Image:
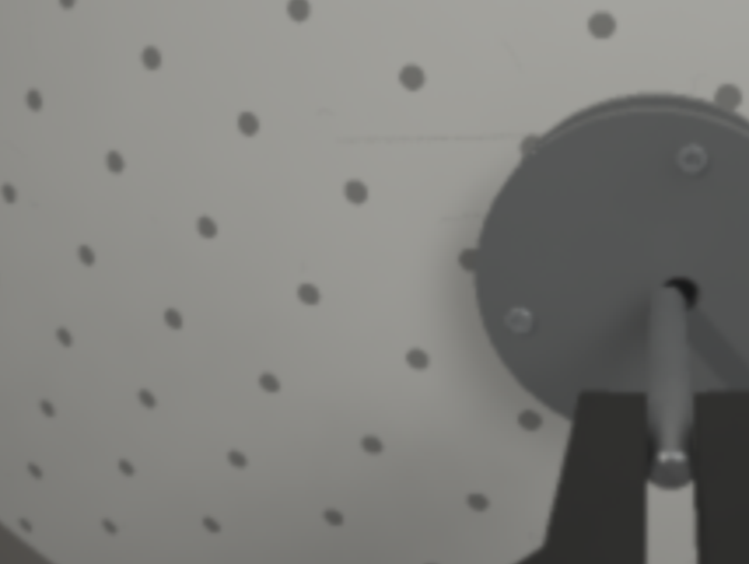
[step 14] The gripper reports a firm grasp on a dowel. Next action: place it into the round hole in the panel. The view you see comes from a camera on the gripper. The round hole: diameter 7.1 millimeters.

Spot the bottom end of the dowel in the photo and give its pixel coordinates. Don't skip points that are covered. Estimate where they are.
x=667, y=300
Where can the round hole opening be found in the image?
x=679, y=296
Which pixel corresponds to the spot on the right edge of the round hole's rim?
x=698, y=297
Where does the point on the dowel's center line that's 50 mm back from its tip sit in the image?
x=670, y=452
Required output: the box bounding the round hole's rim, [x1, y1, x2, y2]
[660, 279, 698, 313]
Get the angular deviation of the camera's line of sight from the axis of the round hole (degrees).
23.8 degrees
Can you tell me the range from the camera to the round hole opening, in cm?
16.6 cm
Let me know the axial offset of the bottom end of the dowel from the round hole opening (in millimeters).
3.0 mm
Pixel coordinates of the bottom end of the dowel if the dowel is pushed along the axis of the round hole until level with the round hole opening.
x=667, y=293
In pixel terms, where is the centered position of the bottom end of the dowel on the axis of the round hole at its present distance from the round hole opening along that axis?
x=679, y=303
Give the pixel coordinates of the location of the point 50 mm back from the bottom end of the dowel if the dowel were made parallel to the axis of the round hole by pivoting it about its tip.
x=658, y=452
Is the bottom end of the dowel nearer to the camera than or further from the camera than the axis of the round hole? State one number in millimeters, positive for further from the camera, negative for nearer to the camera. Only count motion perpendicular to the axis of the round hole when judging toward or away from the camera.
-0.5
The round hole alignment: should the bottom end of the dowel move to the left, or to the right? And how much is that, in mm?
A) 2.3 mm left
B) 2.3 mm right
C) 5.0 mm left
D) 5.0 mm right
B
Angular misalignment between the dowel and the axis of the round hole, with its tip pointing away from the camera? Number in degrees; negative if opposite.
0.2
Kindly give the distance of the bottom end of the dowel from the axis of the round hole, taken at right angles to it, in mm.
2.4 mm
